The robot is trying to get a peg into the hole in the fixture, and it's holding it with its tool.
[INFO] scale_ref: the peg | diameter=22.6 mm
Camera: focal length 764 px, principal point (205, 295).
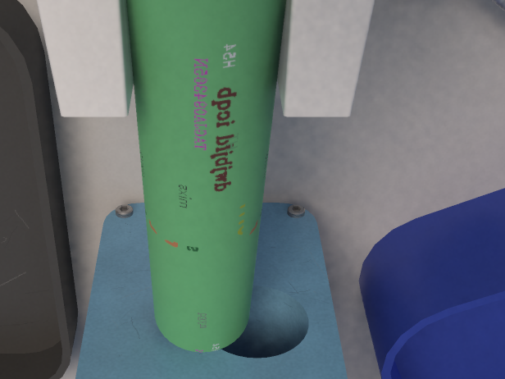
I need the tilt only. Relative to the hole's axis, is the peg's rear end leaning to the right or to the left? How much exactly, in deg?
Right, 1°
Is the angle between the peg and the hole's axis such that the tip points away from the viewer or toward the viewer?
Away
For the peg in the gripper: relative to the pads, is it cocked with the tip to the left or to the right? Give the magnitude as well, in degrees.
Left, 1°
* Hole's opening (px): (254, 319)
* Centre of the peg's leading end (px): (201, 309)
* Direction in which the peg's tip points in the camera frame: [-0.01, 0.53, 0.85]
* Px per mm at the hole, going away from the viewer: 2.8
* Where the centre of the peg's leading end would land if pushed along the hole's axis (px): (202, 321)
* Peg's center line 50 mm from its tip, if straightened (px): (201, 115)
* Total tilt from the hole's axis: 18°
